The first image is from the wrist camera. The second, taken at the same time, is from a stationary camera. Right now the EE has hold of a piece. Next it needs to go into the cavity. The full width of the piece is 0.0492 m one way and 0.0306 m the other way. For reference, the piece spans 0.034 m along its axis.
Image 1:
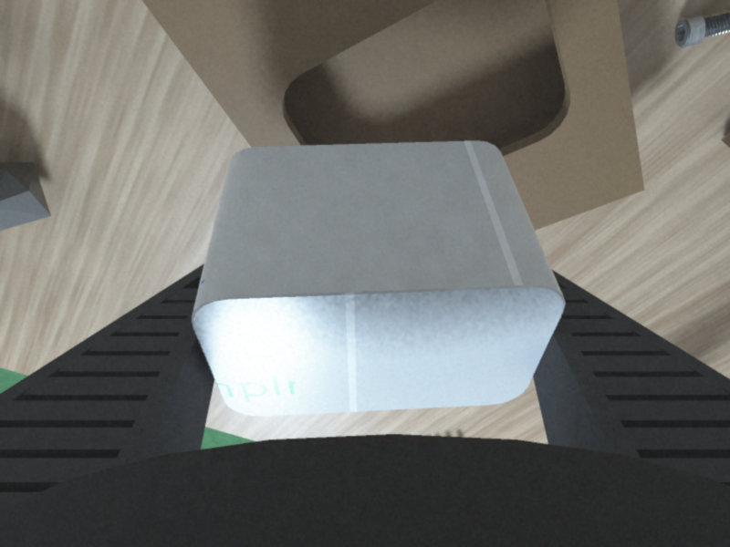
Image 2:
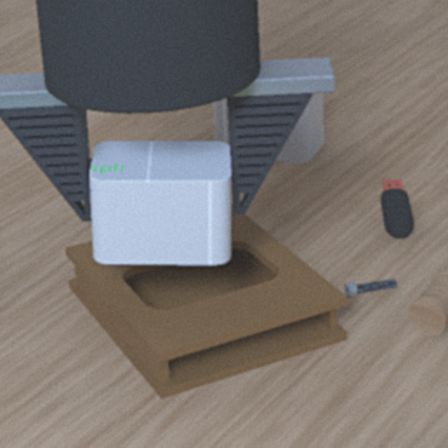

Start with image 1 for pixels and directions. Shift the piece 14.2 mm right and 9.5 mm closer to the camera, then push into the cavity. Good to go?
Not yet. Swing the piece's tail end 4 deg closer to the camera, pivoting on its leading end. Twist it 27 deg counterclockwise, as seen from its tail end. Then make that move, and guide it straight in.
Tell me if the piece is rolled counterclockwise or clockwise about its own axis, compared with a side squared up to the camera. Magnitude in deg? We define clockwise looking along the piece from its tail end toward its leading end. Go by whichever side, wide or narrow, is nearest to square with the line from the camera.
4 deg clockwise
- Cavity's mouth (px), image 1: (426, 109)
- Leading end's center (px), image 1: (366, 212)
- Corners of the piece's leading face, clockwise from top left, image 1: (220, 147), (509, 139), (478, 263), (251, 271)
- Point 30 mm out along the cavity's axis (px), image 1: (445, 191)
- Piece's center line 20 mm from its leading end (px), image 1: (373, 290)
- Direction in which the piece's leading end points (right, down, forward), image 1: [-0.05, -0.73, 0.68]
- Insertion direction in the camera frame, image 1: [-0.01, -0.68, 0.73]
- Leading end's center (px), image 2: (162, 242)
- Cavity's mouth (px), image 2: (200, 273)
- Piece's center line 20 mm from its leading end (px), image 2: (161, 194)
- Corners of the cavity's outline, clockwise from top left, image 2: (115, 271), (241, 237), (287, 275), (154, 314)
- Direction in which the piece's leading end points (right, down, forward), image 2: [0.02, 0.90, 0.43]
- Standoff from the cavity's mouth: 20.0 mm
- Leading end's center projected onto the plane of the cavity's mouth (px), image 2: (165, 290)
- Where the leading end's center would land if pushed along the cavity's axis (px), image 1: (365, 159)
